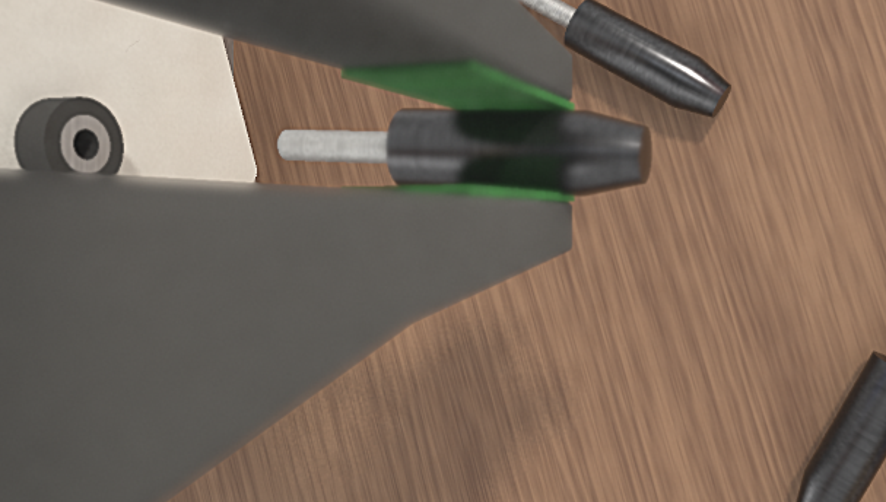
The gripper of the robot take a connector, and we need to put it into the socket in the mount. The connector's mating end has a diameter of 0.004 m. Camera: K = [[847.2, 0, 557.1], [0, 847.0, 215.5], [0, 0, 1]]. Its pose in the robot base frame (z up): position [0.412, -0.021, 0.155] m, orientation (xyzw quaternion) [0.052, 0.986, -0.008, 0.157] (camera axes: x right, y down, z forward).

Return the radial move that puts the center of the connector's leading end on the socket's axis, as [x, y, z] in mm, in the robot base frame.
[-0.1, -0.7, 1.7]

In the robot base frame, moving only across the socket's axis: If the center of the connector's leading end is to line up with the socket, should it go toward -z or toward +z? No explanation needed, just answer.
+z

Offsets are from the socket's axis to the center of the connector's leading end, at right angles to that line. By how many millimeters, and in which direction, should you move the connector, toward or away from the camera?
2 mm toward the camera

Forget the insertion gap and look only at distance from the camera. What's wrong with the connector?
Too far from the camera.

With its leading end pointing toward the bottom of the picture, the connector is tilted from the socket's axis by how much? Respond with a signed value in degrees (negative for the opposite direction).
-2.8

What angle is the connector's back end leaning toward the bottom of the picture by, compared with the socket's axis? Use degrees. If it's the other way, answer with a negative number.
+2.8

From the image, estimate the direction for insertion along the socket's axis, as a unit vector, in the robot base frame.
[0.99, -0.10, 0.00]

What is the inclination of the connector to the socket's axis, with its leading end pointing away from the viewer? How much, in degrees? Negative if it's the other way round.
+0.8

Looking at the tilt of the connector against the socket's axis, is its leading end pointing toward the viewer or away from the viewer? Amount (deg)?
Away, 0.8°

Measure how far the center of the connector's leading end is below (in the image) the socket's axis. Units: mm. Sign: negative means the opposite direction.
+1

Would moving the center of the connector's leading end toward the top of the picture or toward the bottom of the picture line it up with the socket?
Up
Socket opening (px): [86, 144]
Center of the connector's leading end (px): [283, 144]
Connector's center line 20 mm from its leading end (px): [420, 148]
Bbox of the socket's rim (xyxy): [72, 128, 98, 160]
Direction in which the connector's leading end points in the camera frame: [-0.95, -0.05, 0.32]
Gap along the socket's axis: 31 mm
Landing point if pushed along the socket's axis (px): [95, 150]
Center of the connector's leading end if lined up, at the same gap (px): [275, 138]
